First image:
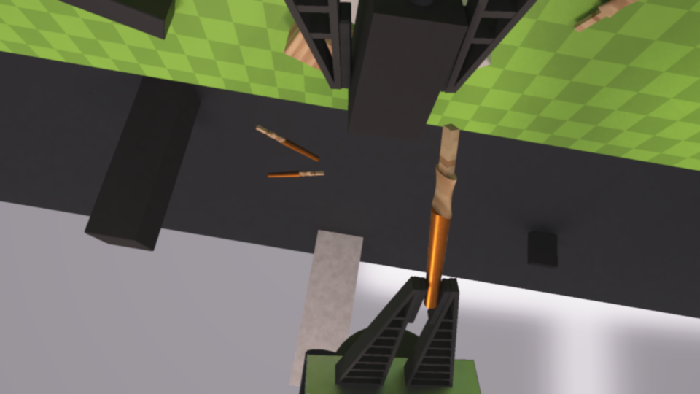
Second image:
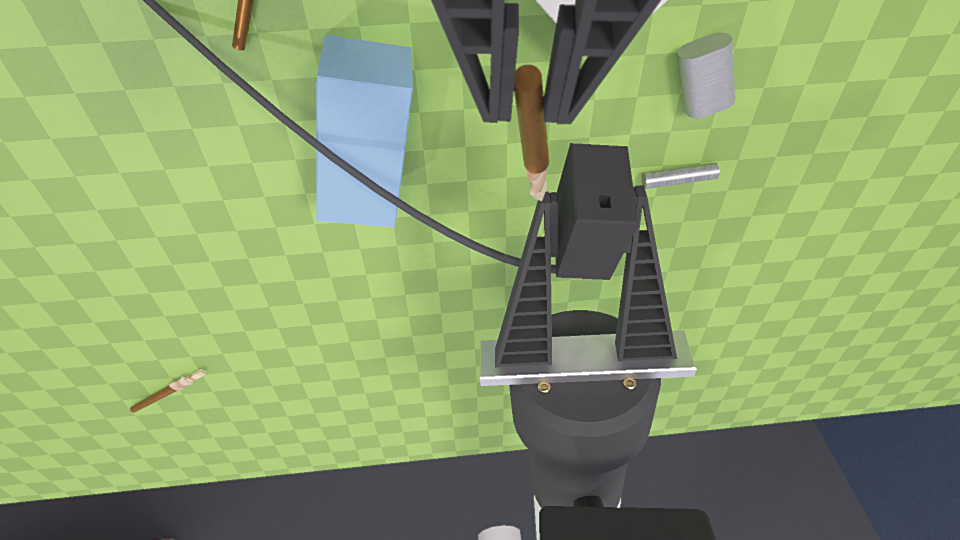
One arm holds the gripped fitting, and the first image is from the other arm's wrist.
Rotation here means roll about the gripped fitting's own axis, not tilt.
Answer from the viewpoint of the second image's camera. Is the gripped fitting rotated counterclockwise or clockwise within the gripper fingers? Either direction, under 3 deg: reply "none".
clockwise
